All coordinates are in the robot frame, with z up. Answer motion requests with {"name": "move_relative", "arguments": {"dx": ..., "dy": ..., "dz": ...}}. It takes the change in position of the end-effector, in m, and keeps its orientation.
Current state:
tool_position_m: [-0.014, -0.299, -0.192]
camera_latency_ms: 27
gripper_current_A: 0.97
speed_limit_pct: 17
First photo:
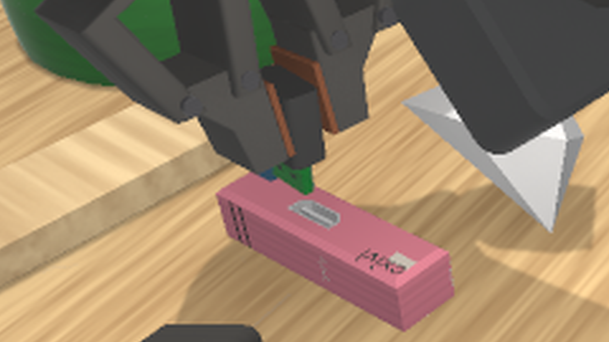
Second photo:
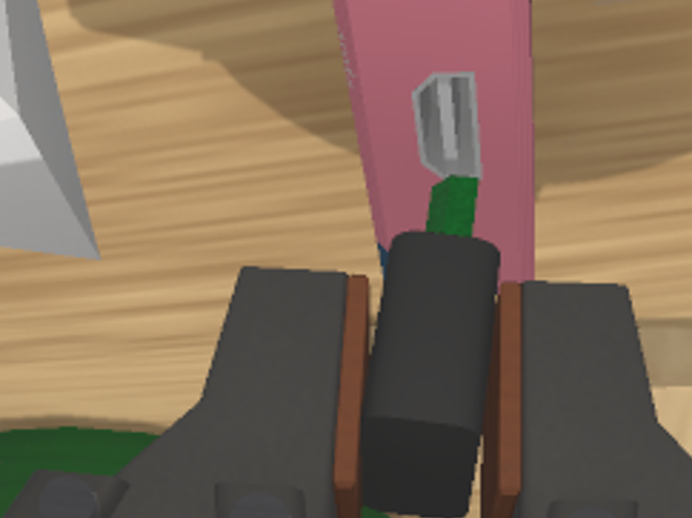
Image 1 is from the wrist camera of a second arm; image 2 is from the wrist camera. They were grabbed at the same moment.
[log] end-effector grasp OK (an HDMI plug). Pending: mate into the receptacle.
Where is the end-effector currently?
[-0.014, -0.299, -0.192]

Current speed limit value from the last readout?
17%

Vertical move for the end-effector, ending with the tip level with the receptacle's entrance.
{"name": "move_relative", "arguments": {"dx": 0.000, "dy": 0.000, "dz": -0.008}}

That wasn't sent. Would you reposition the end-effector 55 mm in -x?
{"name": "move_relative", "arguments": {"dx": -0.055, "dy": 0.000, "dz": 0.000}}
